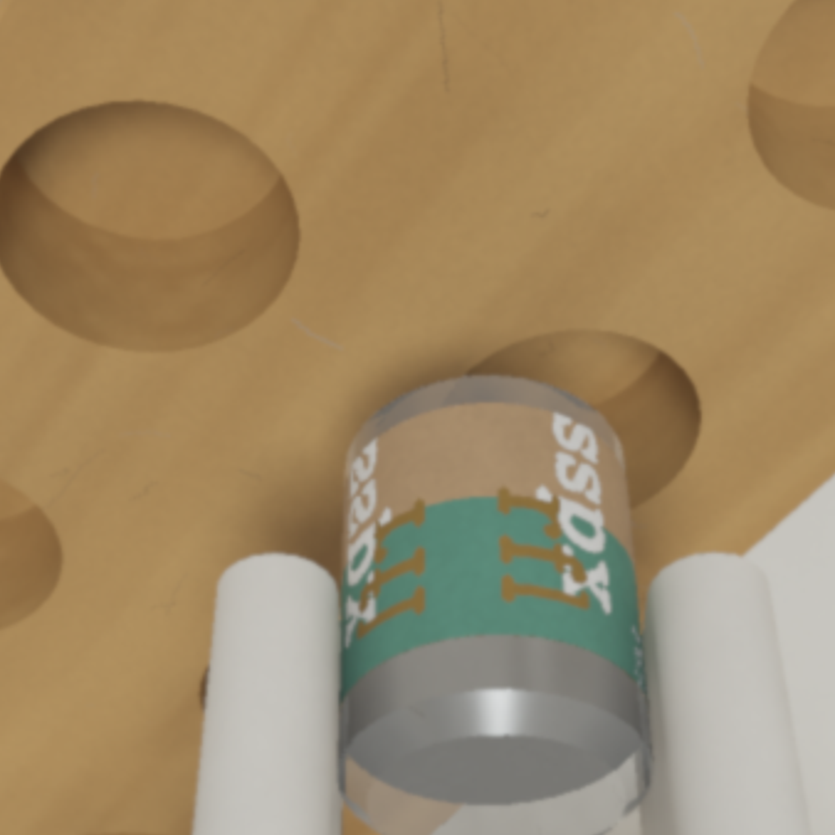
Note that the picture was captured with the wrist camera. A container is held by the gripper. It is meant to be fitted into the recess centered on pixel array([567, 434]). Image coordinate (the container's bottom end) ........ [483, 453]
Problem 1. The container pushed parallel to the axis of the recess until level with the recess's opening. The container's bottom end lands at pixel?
[465, 324]
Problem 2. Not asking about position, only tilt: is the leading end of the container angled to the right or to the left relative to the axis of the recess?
Right
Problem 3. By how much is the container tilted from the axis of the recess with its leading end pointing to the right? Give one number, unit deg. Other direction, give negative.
+5
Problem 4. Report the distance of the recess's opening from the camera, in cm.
16.0 cm
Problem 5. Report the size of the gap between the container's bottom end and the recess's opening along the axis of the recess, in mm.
15.6
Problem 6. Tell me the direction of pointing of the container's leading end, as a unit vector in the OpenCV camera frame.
[-0.01, -0.79, 0.61]
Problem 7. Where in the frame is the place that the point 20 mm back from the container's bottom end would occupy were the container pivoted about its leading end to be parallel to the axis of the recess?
[511, 652]
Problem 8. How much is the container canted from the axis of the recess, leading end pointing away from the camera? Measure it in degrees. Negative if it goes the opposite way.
-4
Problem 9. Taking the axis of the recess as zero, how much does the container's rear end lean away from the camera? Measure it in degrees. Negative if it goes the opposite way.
+4
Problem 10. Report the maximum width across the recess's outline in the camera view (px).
271
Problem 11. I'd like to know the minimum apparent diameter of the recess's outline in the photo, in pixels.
194
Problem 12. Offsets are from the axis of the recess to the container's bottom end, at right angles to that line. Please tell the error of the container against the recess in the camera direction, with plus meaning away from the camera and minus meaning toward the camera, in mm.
-14.4 mm
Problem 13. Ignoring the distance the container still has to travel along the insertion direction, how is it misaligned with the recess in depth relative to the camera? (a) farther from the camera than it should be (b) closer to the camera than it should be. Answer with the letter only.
b
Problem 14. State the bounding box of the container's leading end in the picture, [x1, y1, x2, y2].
[372, 375, 595, 524]
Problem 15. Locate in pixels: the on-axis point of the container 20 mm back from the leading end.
[491, 666]
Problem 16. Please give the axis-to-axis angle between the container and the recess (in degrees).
6
